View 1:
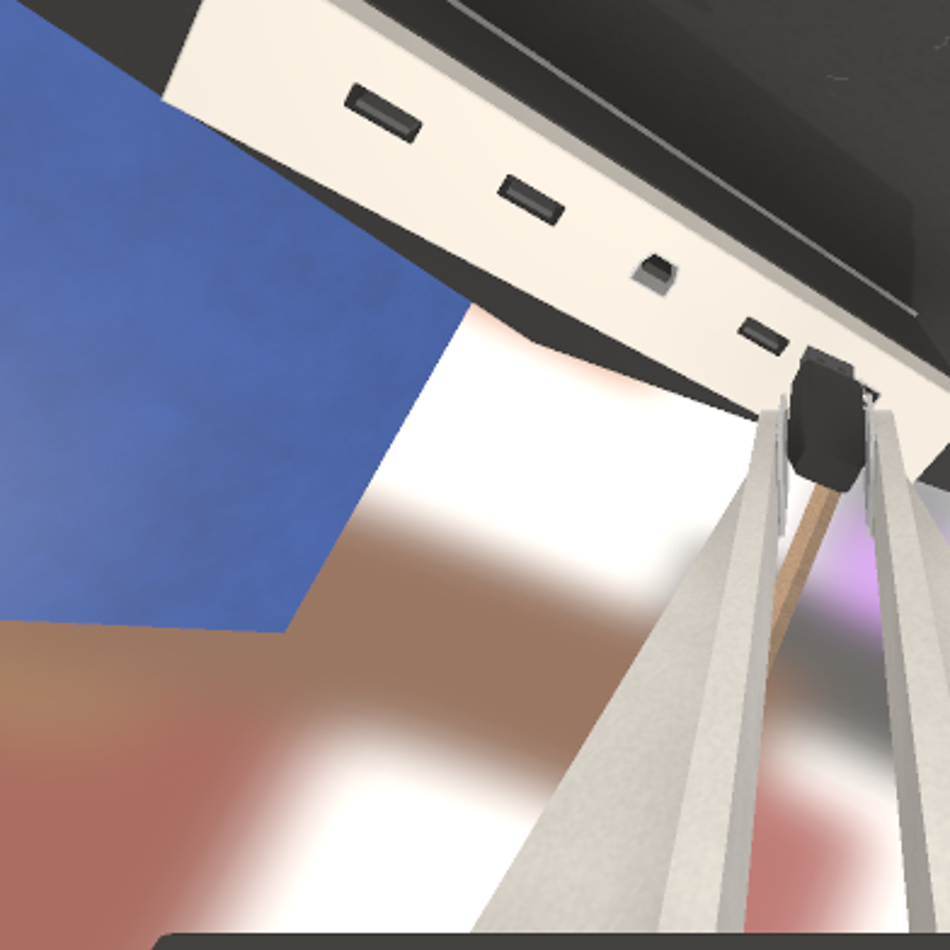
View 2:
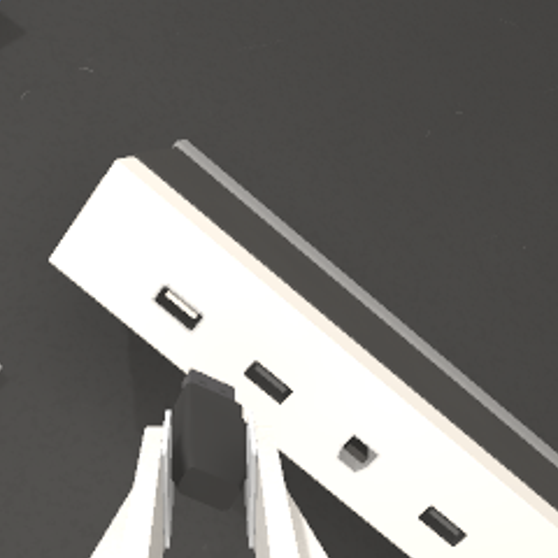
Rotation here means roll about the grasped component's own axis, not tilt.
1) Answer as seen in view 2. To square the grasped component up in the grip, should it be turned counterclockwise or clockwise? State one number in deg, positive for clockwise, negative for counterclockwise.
-26
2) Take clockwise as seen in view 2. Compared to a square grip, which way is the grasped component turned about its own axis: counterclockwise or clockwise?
Clockwise
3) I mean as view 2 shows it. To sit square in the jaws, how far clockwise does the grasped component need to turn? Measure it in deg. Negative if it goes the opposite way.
-26
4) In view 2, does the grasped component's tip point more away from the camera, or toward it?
Away
